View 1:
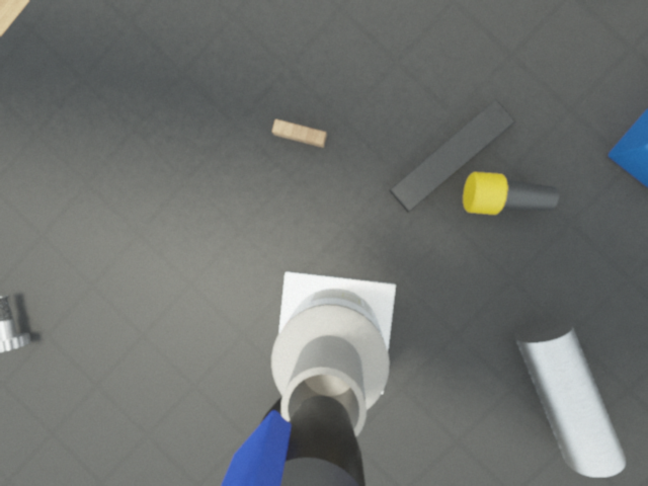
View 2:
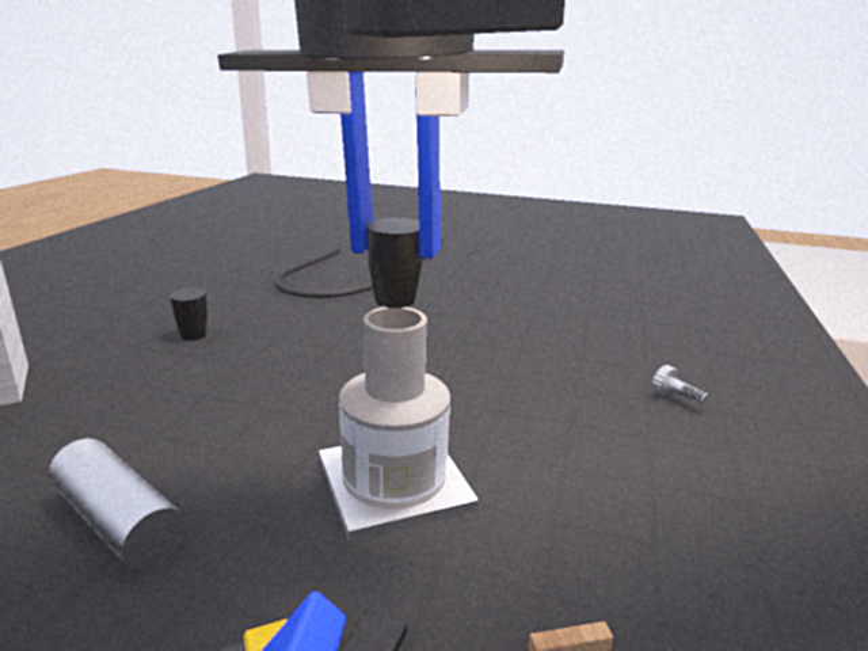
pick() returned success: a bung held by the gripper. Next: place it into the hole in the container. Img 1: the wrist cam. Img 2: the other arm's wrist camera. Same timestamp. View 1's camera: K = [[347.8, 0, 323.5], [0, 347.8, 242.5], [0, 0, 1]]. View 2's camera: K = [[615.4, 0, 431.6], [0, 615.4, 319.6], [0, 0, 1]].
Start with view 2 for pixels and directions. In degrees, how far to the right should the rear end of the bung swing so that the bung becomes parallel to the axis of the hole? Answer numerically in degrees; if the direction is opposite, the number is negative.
0.0

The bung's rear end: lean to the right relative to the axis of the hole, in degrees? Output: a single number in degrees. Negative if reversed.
0.0

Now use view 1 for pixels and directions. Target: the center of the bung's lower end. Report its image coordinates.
[321, 423]

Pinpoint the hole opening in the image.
[323, 409]

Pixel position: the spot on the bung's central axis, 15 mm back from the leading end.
[317, 456]

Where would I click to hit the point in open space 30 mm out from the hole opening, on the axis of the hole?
[314, 475]

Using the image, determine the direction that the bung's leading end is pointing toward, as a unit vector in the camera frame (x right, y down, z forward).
[0.07, -0.04, 1.00]

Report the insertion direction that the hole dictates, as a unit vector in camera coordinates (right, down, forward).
[0.07, -0.04, 1.00]

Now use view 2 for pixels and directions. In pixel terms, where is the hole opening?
[395, 318]

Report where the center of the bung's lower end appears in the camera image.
[395, 301]

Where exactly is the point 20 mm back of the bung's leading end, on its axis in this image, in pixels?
[395, 256]

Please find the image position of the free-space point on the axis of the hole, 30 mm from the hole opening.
[395, 252]

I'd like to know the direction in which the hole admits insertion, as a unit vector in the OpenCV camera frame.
[-0.03, 0.92, 0.40]

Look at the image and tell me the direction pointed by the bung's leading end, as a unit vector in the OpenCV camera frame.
[-0.03, 0.92, 0.40]

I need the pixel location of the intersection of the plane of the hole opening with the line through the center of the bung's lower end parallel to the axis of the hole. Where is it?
[395, 318]

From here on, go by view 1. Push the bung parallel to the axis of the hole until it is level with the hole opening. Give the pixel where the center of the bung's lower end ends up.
[323, 409]
